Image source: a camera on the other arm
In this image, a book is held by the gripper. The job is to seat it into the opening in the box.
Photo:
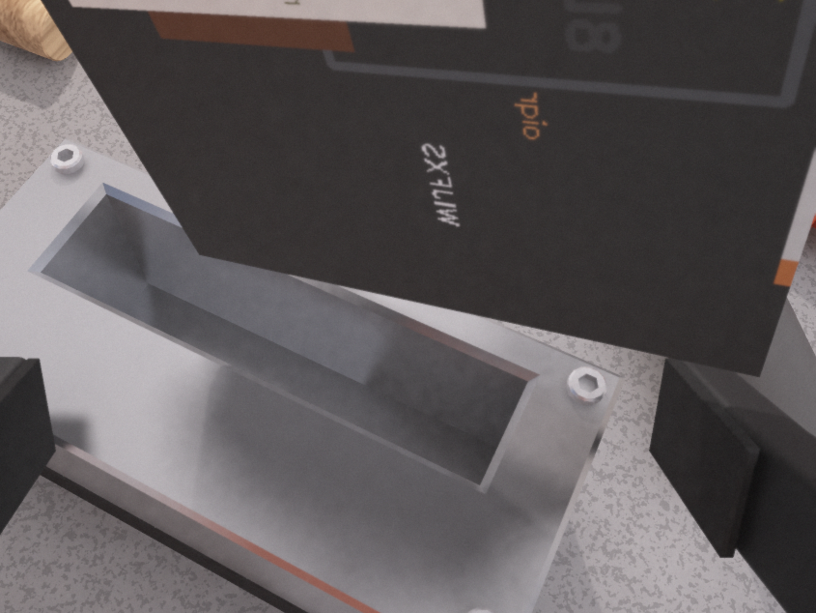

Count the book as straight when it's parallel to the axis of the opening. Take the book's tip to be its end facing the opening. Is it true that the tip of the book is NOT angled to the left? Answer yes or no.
yes

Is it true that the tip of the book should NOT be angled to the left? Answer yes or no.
no

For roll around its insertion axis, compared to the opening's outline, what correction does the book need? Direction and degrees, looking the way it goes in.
Clockwise 4°

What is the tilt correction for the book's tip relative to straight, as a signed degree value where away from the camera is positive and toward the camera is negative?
+7°

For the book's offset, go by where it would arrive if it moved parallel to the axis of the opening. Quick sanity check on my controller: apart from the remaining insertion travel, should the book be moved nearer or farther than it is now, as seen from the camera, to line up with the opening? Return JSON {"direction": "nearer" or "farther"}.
{"direction": "farther"}

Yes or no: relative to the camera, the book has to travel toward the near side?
No

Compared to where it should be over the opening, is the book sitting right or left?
right
